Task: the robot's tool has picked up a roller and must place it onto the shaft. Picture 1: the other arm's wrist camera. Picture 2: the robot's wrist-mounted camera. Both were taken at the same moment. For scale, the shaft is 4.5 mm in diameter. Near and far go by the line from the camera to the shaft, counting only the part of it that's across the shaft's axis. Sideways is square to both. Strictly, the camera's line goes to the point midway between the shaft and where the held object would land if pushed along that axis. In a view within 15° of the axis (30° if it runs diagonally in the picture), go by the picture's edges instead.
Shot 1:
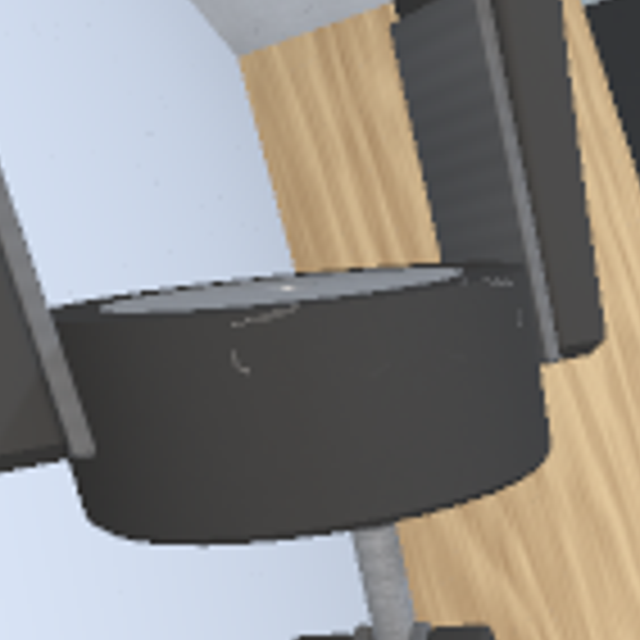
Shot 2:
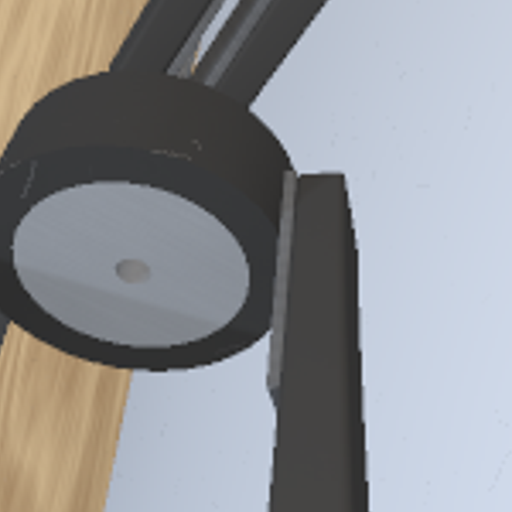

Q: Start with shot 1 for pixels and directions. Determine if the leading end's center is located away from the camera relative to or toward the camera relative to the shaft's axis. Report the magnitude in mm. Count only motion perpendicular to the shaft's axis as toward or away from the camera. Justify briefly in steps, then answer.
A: Shot 1: leading end at [333, 479], shaft at [372, 525]
Shot 2: leading end at [158, 188], shaft at [146, 167]
Let g be the gap along the axis, d the offset away from shot 1's camera, and s the offset to the right in shot 1
s ≈ -2.7 mm
In shot 1 it looks 5.0 mm out along the axis: 0.97 g + 0.25 d = 5.0
In shot 2 it looks 2.6 mm out along the axis: 0.65 g + 0.76 d + 0.08 s = 2.6
Solving: g = 5.4 mm, d = -0.9 mm
So: toward, 0.9 mm
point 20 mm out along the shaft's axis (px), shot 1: [328, 320]
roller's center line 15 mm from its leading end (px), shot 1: [297, 320]
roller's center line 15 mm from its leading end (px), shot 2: [137, 257]
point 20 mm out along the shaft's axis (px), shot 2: [117, 255]
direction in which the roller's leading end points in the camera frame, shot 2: [-0.03, -0.65, 0.76]
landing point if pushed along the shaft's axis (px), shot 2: [164, 166]
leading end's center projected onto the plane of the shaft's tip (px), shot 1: [345, 532]
